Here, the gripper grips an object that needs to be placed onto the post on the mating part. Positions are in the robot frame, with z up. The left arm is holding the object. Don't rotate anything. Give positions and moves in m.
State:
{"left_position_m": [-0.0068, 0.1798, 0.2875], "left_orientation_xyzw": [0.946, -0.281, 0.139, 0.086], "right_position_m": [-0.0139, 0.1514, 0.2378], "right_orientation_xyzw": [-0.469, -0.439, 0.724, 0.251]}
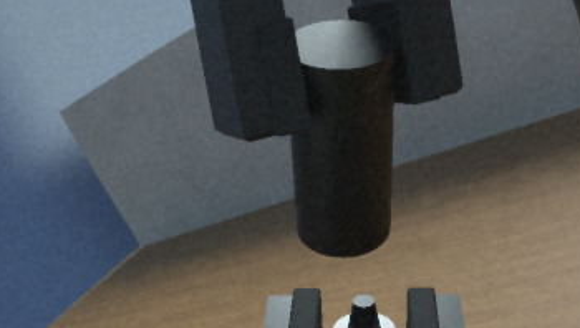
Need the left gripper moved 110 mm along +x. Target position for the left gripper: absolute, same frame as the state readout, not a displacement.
[0.1032, 0.1798, 0.2875]
